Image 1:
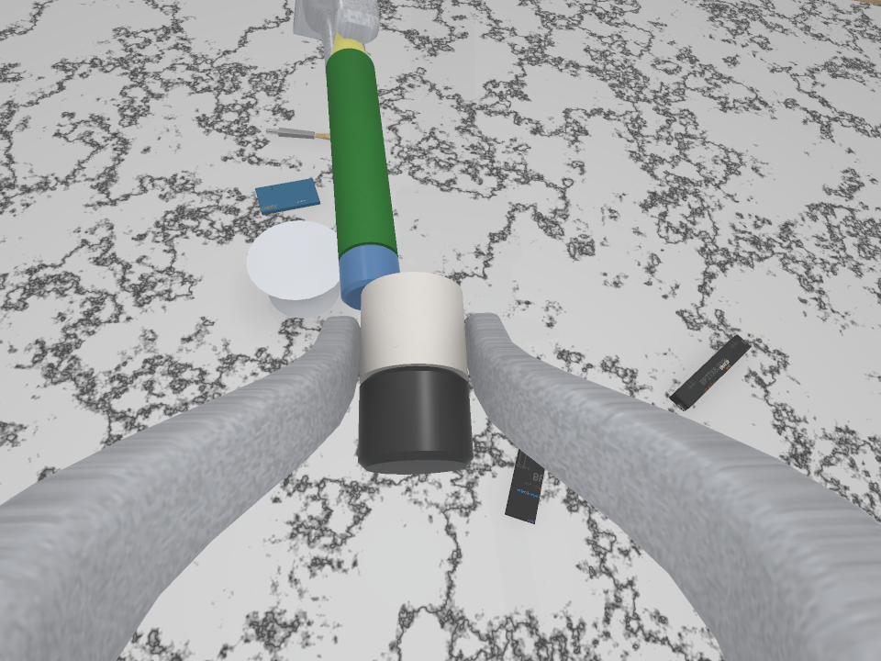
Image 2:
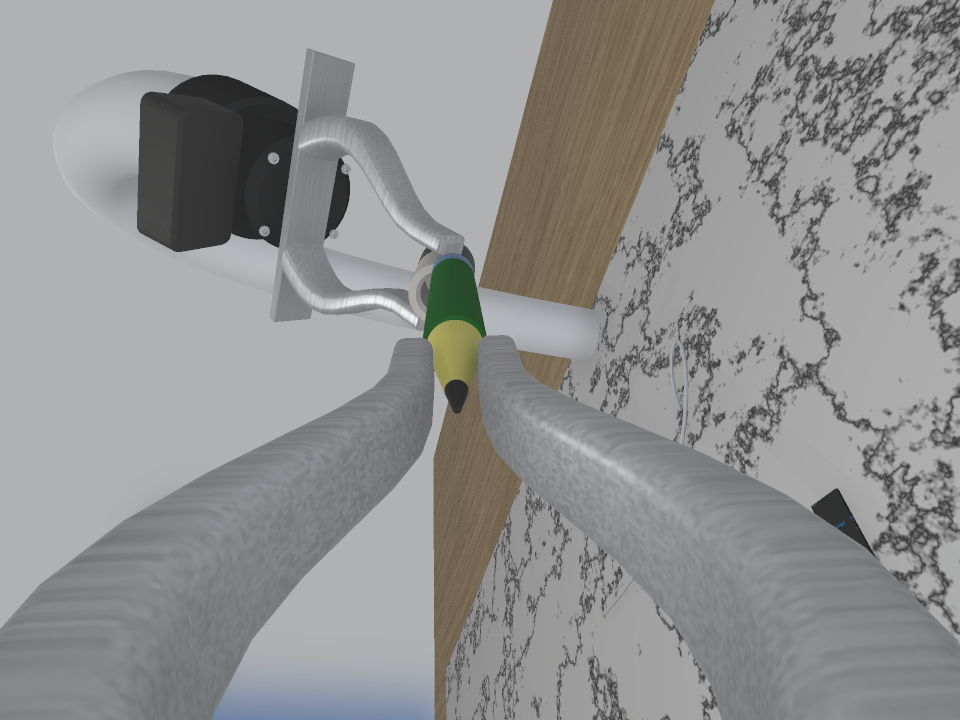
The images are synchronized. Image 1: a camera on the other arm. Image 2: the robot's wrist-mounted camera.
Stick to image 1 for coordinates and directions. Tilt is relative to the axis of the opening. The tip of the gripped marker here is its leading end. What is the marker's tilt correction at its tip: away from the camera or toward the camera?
The tip needs 2° away from the camera.
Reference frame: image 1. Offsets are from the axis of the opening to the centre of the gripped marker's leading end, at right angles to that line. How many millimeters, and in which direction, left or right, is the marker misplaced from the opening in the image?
9.6 mm, left
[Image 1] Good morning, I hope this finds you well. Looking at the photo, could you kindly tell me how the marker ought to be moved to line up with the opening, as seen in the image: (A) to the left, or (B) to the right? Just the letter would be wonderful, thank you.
B
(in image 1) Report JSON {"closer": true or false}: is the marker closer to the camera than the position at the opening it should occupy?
{"closer": false}
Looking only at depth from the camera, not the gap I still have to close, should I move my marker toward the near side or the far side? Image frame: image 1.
Toward the near side.
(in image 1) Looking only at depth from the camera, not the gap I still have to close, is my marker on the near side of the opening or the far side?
It's on the far side.
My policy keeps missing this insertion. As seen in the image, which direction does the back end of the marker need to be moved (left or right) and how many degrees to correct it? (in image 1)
Right, 5 degrees
